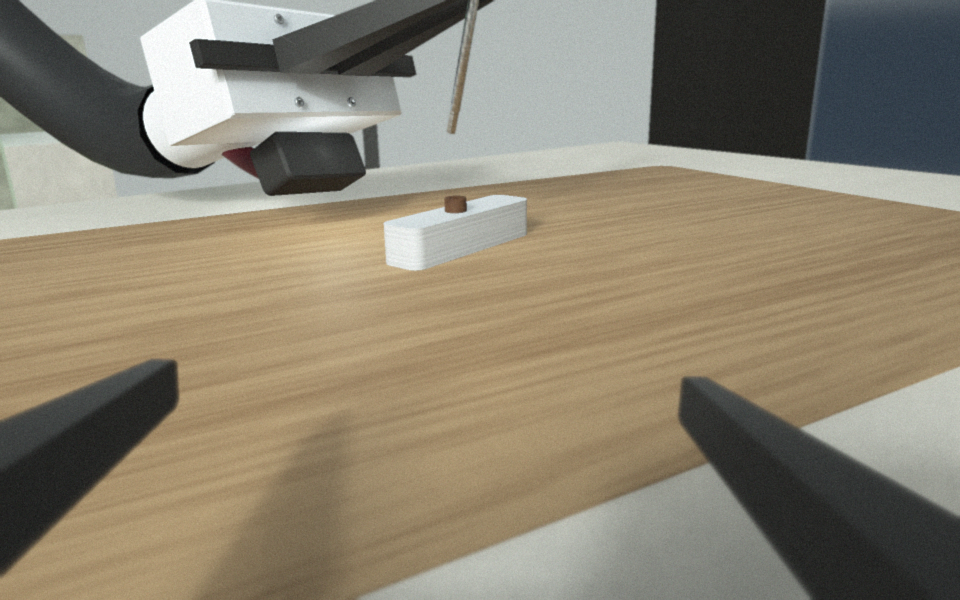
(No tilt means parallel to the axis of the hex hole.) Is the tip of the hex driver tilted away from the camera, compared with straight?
Yes
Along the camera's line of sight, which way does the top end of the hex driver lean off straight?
Toward the camera
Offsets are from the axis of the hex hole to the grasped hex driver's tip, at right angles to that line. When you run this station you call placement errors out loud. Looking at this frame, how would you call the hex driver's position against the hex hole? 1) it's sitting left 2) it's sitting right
1
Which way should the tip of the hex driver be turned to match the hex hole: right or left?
Right
